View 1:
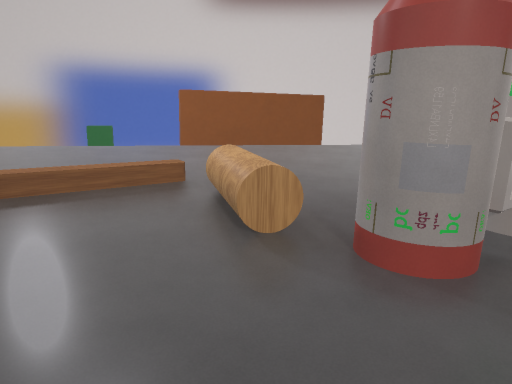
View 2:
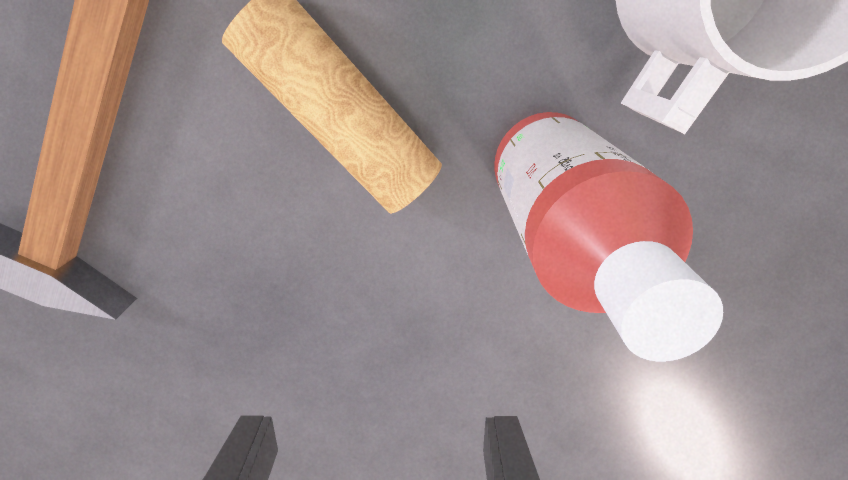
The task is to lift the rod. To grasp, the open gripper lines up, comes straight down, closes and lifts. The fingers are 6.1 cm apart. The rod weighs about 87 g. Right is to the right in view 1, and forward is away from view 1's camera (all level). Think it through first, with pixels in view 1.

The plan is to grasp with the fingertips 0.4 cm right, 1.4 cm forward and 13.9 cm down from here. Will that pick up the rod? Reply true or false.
Open fingertips: (202, 177) and (302, 189)
Their height above the table: 3.0 cm
Way in: clear.
The fingers overlap it by 0.9 cm from their tips.
They meet a corner or a slope.
That's too steep for friction to hold.
Answer: false
